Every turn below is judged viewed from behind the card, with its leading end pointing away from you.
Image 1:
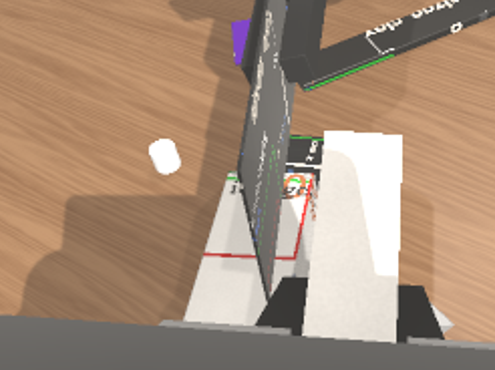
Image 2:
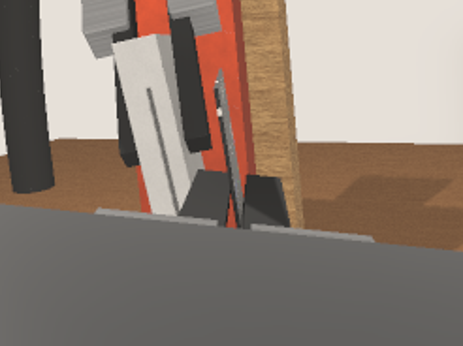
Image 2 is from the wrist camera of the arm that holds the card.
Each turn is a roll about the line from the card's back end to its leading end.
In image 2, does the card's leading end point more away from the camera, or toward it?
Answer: away

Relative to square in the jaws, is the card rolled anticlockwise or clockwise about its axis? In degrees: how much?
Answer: 14.9 deg anticlockwise
